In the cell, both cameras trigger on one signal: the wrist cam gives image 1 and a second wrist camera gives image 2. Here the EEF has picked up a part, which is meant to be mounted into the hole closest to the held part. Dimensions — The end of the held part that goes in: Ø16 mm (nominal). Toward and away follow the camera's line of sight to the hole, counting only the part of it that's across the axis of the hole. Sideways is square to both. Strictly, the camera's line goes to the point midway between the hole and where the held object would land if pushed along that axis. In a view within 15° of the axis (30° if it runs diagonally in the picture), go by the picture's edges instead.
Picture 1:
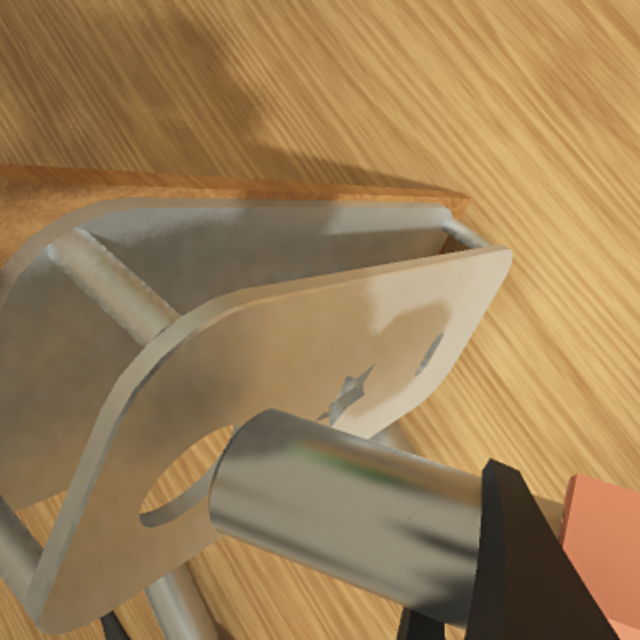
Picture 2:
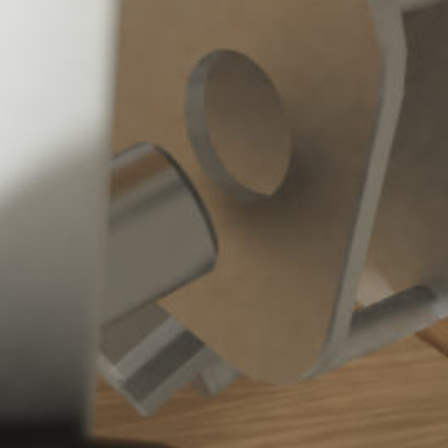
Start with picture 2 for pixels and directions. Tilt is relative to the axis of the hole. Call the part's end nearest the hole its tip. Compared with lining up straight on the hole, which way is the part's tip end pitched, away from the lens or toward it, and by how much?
Toward the lens, 18°

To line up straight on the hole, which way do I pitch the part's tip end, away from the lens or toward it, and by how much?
Away from the lens, 18°

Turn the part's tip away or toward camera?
away

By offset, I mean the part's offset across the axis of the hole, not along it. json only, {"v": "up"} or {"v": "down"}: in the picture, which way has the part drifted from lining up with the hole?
{"v": "down"}

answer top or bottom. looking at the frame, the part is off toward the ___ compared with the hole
bottom

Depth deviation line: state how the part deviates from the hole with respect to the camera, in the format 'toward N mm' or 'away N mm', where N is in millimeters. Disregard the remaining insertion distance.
away 4.2 mm

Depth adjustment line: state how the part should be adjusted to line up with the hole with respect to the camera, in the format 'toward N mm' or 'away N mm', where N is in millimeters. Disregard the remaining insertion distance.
toward 4.2 mm

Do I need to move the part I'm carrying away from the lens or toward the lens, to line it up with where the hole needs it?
I need to move it toward the lens.

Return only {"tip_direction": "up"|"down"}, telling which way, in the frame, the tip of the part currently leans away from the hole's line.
{"tip_direction": "up"}

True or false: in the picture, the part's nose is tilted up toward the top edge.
True
